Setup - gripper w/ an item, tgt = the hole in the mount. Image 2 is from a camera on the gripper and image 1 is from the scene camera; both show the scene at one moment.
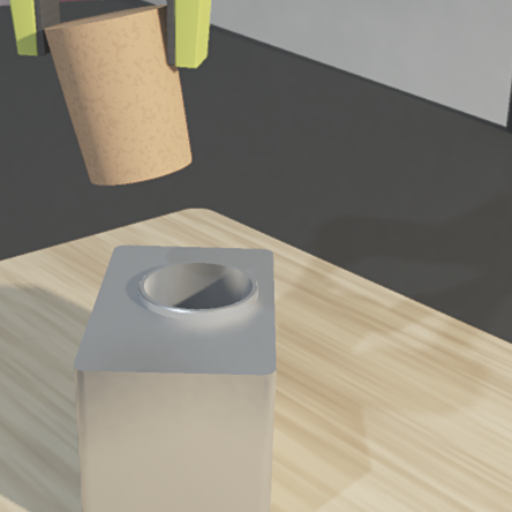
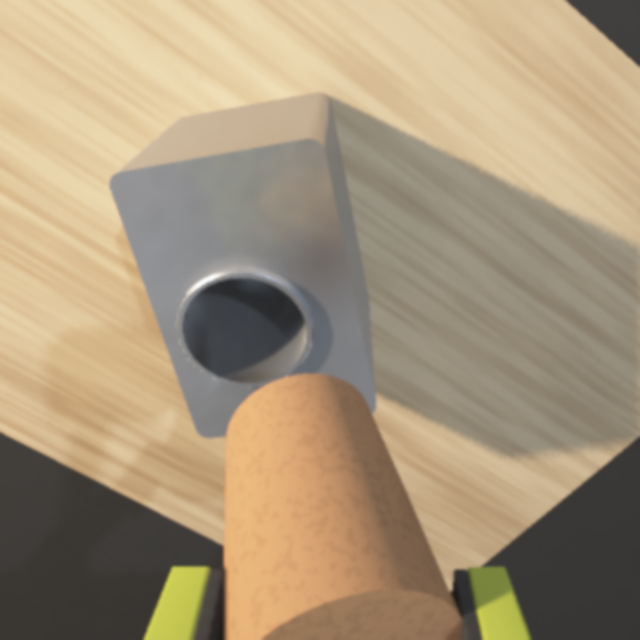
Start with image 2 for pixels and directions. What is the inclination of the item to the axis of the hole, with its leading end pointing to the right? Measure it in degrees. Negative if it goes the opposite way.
-13
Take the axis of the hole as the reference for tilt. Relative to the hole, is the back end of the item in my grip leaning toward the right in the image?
Yes
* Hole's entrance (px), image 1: x=198, y=285
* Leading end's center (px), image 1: x=141, y=169
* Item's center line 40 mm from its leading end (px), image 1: x=110, y=37
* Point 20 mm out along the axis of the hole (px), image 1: x=198, y=226
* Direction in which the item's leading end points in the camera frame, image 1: [0.18, 0.93, 0.32]
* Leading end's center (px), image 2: x=300, y=431
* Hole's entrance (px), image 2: x=244, y=332
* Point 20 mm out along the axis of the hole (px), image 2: x=231, y=380
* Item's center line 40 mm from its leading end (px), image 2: x=340, y=628
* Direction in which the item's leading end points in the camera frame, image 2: [-0.23, -0.41, 0.88]
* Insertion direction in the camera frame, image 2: [0.00, -0.37, 0.93]
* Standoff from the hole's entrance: 36.7 mm
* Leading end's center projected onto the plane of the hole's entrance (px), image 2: x=310, y=332
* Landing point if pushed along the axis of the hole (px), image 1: x=143, y=279
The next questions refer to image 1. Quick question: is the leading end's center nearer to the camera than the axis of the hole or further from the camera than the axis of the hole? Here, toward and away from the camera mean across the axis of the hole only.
Further
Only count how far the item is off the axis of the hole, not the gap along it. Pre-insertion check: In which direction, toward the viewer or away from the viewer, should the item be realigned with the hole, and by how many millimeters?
Toward the viewer, 4.8 mm
